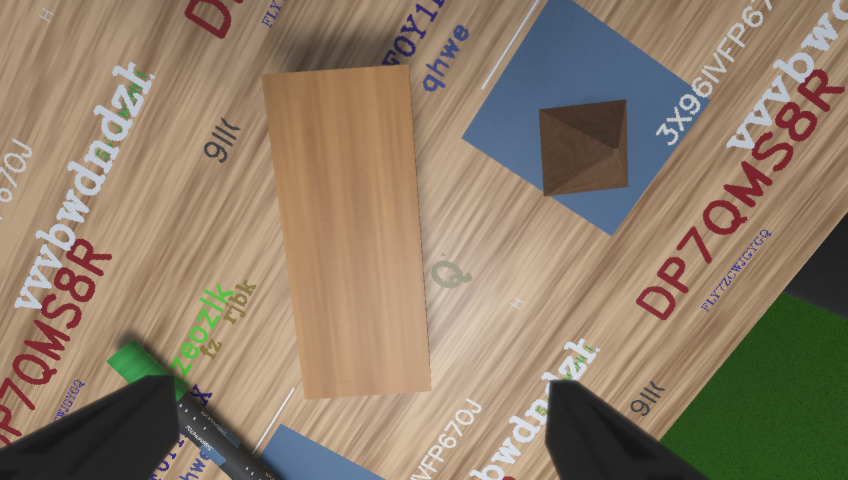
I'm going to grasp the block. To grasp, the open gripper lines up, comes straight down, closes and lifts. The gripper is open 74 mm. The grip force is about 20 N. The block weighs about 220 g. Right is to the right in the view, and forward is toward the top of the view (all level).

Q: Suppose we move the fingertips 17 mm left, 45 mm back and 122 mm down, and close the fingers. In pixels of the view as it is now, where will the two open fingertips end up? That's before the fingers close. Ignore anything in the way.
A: (280, 349) and (437, 351)

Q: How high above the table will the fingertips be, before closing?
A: 37 mm

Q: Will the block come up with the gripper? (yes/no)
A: yes
